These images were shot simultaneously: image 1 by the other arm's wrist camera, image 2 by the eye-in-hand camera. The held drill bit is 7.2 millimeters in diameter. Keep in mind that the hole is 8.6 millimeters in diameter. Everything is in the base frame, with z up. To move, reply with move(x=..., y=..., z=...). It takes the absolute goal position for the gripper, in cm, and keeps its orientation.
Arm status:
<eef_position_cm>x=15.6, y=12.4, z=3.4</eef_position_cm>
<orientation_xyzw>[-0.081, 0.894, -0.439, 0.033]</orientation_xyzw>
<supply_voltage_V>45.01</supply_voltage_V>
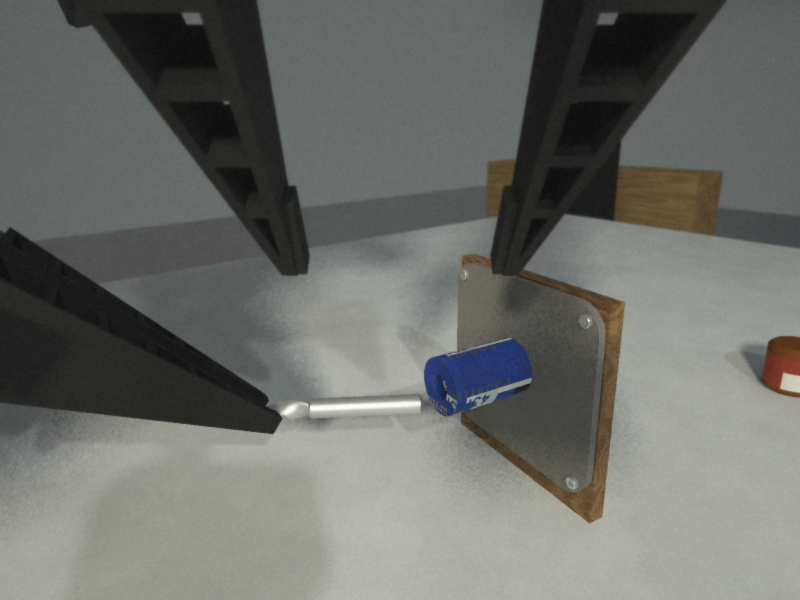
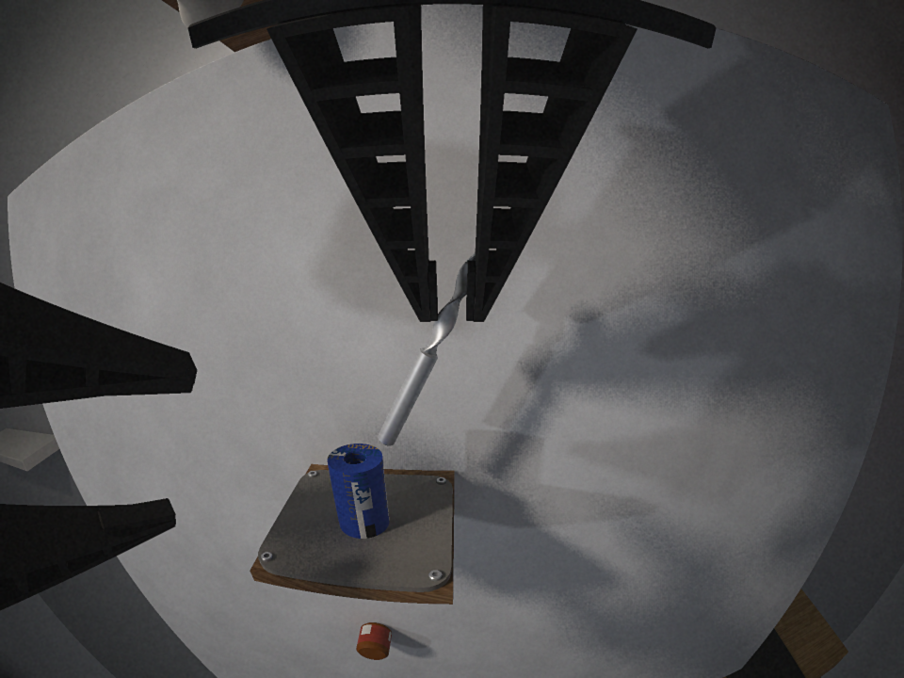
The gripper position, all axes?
x=15.6, y=12.4, z=3.4
